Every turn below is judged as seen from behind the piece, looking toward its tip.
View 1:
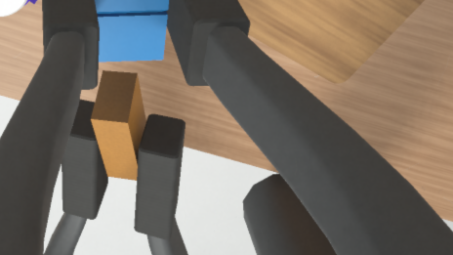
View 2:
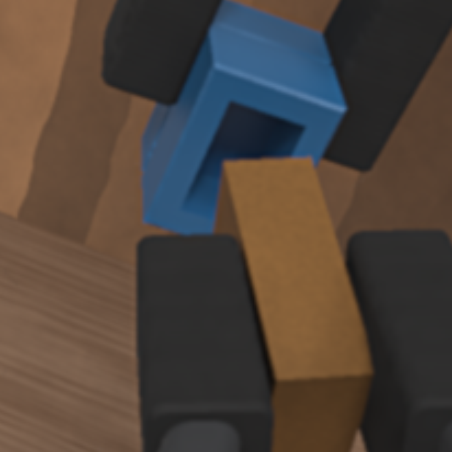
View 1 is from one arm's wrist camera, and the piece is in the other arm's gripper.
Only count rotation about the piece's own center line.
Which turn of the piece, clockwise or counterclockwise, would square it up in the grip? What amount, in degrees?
counterclockwise, 3.1°

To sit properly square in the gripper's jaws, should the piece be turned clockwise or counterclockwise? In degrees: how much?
counterclockwise, 3.1°
